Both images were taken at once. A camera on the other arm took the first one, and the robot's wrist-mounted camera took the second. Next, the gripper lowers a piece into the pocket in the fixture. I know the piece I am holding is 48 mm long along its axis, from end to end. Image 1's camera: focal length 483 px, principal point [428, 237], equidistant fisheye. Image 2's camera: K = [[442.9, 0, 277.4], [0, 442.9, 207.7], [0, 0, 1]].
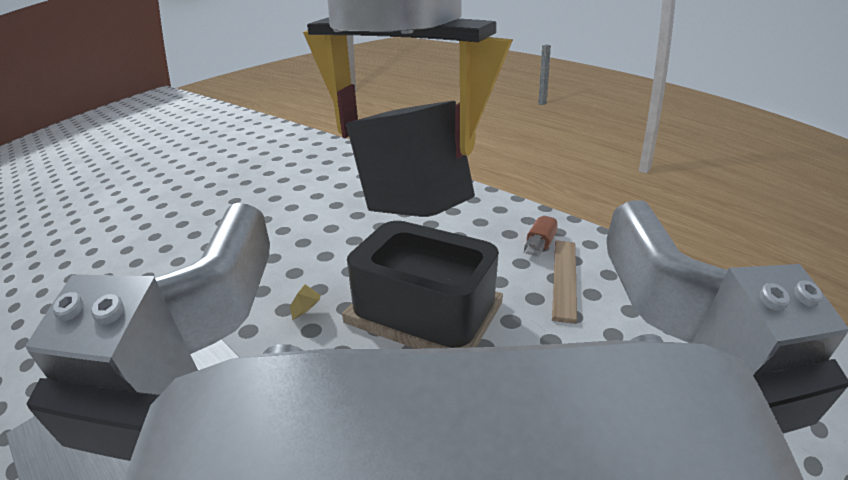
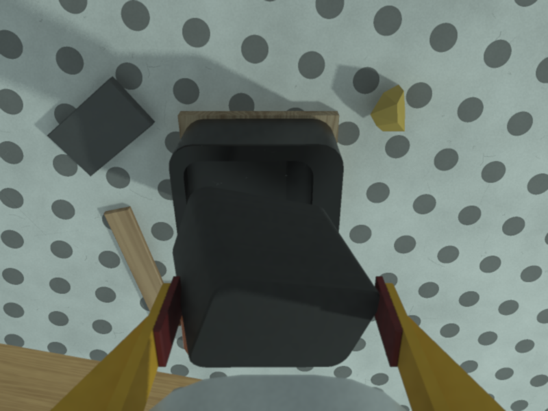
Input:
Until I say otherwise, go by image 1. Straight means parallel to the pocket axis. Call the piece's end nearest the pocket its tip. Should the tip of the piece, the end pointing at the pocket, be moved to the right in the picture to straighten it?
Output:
No
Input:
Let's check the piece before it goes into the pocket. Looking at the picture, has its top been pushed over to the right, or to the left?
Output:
Left
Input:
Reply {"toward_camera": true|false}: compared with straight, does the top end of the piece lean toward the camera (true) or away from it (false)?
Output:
{"toward_camera": false}
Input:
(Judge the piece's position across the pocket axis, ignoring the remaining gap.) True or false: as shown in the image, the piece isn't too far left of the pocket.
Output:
False
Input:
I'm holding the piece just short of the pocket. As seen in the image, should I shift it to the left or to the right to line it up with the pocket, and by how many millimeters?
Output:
To the right, 3.7 mm
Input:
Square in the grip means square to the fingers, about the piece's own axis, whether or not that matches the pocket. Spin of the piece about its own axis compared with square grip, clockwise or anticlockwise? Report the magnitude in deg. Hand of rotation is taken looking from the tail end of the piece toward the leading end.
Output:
Clockwise, 22°
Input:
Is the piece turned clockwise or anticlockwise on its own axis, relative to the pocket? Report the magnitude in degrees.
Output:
Clockwise, 21°
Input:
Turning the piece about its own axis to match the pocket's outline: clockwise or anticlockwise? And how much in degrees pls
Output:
Anticlockwise, 21°
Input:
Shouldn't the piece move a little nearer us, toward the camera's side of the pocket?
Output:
No
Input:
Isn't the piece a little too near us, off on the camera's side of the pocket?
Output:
Yes
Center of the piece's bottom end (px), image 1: [419, 203]
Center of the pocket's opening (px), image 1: [427, 256]
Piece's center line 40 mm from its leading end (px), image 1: [402, 127]
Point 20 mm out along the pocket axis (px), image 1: [426, 225]
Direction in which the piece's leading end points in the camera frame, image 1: [0.21, 0.93, 0.31]
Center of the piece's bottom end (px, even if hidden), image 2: [251, 233]
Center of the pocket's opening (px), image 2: [249, 198]
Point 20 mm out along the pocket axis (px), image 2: [246, 221]
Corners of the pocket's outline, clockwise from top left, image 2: [181, 161], [314, 161], [311, 233], [189, 233]
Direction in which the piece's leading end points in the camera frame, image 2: [-0.28, -0.55, 0.79]
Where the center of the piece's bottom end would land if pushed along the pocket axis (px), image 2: [254, 193]
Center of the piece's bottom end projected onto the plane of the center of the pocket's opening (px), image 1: [420, 258]
